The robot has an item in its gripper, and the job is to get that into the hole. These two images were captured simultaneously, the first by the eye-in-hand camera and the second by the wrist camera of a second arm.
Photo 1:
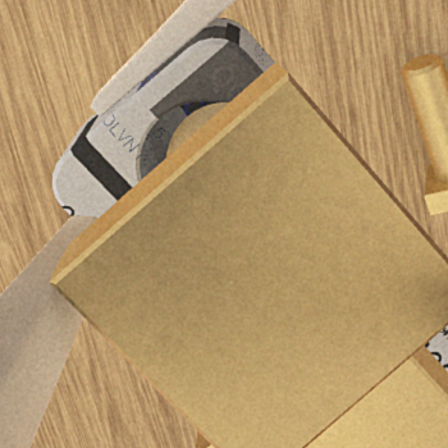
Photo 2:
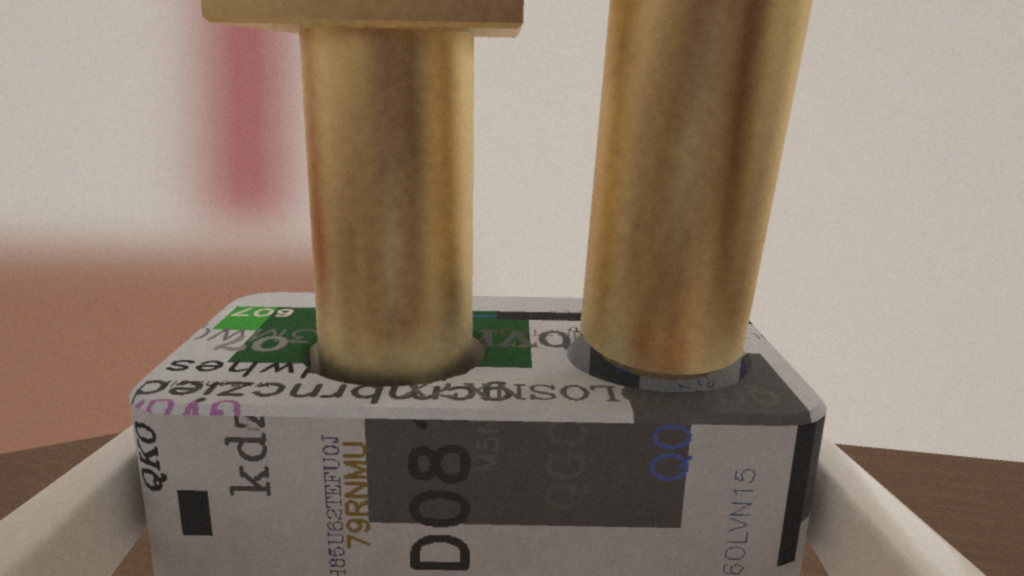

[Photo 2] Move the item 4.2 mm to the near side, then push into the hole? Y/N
No. That move goes the wrong way. Swing the item's tail end 3 degrees left and 8 degrees to the far side, pivoting on its tip. Move the item 4.2 mm to the far side. Then slide it straight in.
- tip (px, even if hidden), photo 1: [225, 158]
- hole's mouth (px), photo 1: [205, 166]
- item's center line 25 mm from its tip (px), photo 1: [236, 190]
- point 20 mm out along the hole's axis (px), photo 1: [200, 205]
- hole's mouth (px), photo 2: [655, 352]
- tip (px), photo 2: [658, 346]
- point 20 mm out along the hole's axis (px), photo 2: [667, 204]
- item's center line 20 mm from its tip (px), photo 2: [680, 195]
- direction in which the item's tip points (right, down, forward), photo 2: [-0.04, 0.90, 0.43]
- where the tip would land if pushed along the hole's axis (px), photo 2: [657, 364]
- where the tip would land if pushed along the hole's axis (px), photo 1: [225, 154]
